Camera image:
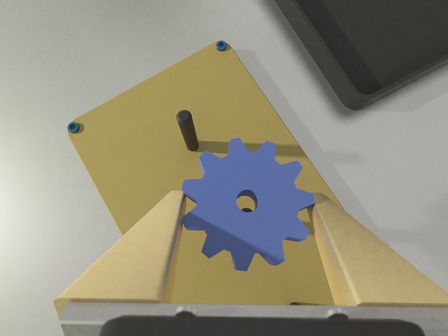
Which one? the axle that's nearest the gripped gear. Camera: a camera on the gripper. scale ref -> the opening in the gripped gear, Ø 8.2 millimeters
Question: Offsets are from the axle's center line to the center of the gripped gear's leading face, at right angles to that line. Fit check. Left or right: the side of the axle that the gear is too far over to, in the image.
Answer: Left
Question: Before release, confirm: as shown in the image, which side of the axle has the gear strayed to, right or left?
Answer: Left
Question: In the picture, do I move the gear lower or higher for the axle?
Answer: Move it lower in the picture.
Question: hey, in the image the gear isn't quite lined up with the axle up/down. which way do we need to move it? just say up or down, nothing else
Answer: down
